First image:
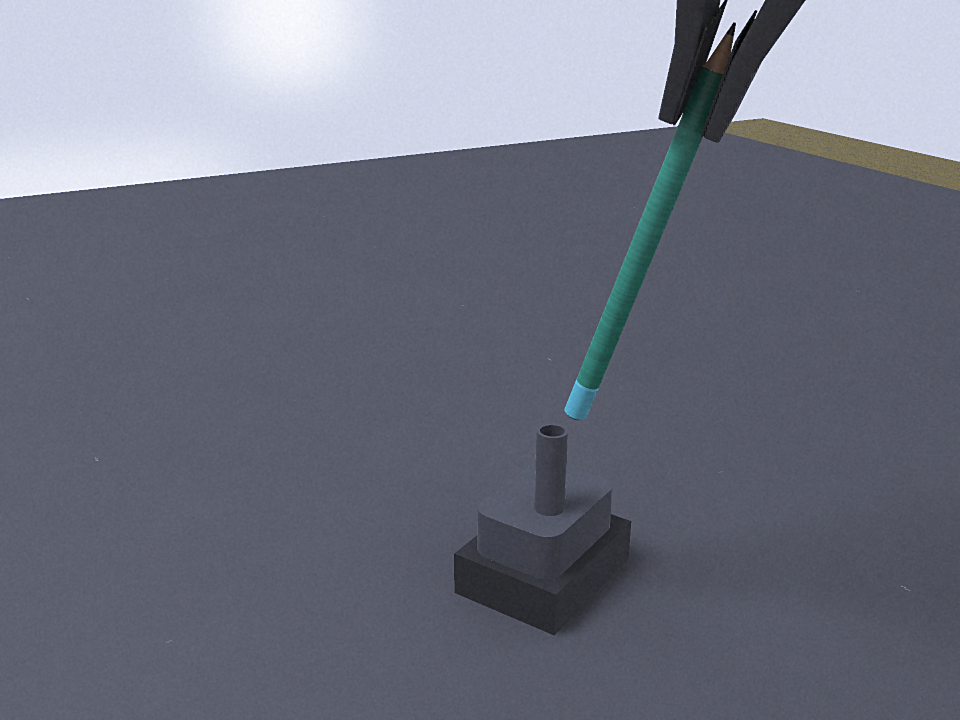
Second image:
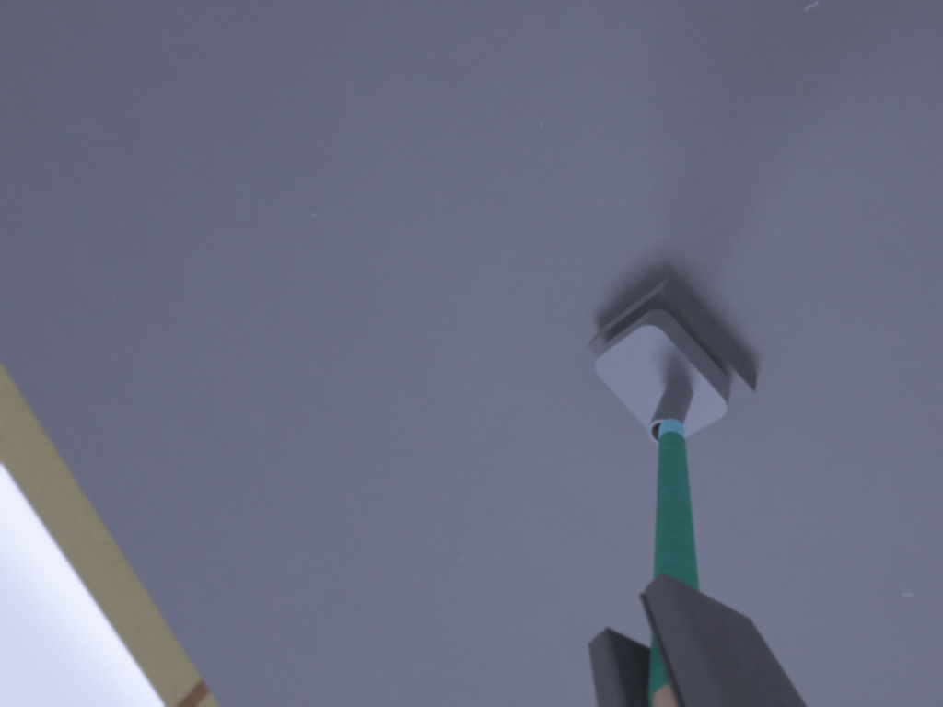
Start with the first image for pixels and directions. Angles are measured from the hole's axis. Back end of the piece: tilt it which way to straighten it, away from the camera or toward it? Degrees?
Away from the camera, 5°

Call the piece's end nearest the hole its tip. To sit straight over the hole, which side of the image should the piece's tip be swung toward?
Right

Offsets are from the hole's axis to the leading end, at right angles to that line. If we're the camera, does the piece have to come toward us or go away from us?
away from us

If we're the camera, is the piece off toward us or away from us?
toward us

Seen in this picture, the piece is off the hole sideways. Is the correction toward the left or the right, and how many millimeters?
Toward the left, 8 mm

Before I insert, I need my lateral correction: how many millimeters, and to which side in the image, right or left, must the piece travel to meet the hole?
8 mm, left
